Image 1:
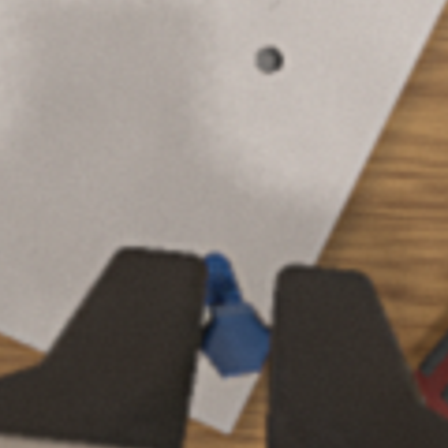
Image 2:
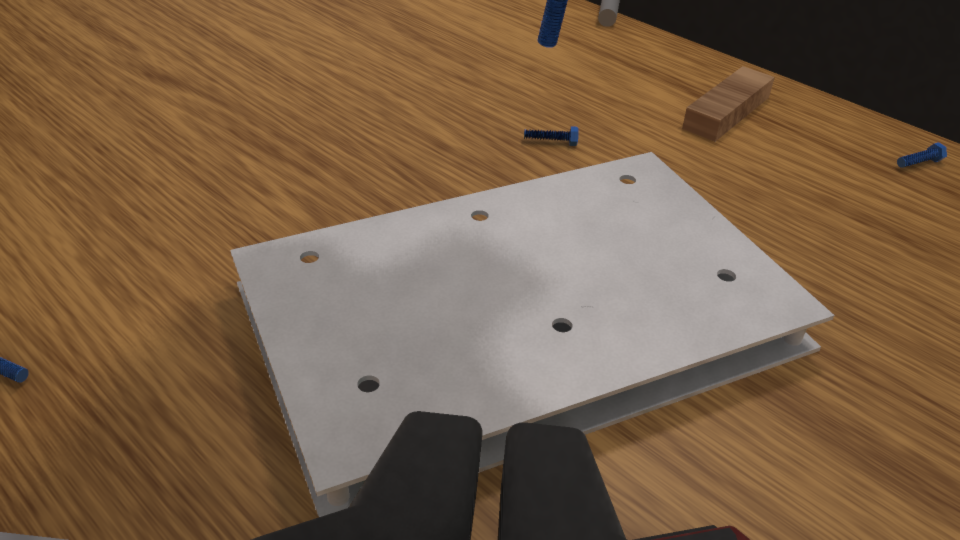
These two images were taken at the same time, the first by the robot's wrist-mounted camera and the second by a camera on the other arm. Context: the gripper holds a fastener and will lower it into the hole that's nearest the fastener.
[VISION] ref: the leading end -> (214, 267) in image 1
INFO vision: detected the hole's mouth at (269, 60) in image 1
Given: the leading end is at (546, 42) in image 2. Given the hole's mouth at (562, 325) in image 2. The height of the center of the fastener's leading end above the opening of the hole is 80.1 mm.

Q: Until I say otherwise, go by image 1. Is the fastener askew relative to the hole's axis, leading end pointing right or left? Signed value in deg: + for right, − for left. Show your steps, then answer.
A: Leading end at (214, 267)
20 mm back along its center line: (238, 347)
If it were straight, that would be at (201, 345)
The difference has a component of 37.1 px right
At about 10.66 px/mm, that's 37.1 / 10.66 = 3.5 mm
Its back end leans asin(3.5 / 20) = 10° that way, so its leading end points left
Final answer: -10
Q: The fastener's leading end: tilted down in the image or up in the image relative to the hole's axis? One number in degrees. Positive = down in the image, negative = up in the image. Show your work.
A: Leading end at (214, 267)
20 mm back along its center line: (238, 347)
If it were straight, that would be at (201, 345)
The difference has a component of 2.2 px down in the image
At about 9.99 px/mm, that's 2.2 / 9.99 = 0.2 mm
Its back end leans asin(0.2 / 20) = 1° that way, so its leading end points up in the image
Final answer: -1
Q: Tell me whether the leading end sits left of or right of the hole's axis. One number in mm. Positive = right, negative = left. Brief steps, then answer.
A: Leading end at (214, 267), hole at (269, 60)
Gap along the axis ≈ 80.1 mm
Pushed straight in, it lands at (239, 114)
Its miss has a component of 29.2 px left
Scale that way ≈ 5.29 px/mm
Offset = 29.2 / 5.29 = 5.5 mm
Final answer: -5.5
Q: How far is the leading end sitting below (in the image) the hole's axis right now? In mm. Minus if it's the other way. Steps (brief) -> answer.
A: Leading end at (214, 267), hole at (269, 60)
Gap along the axis ≈ 80.1 mm
Pushed straight in, it lands at (239, 114)
Its miss has a component of 54.2 px down in the image
Scale that way ≈ 5.19 px/mm
Offset = 54.2 / 5.19 = 10.4 mm
Final answer: +10.4
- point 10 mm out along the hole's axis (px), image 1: (268, 69)
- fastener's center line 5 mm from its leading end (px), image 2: (552, 19)
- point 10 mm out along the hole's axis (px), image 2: (566, 296)
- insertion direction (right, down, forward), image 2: [-0.03, 0.77, 0.64]
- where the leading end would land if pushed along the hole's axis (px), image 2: (520, 335)
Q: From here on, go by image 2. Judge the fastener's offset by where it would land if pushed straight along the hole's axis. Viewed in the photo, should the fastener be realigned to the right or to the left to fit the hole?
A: Right
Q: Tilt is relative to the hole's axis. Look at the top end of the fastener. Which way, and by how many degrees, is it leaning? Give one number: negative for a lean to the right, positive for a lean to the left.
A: -8°
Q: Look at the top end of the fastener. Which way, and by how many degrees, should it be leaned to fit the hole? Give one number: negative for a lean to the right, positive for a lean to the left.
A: +8°
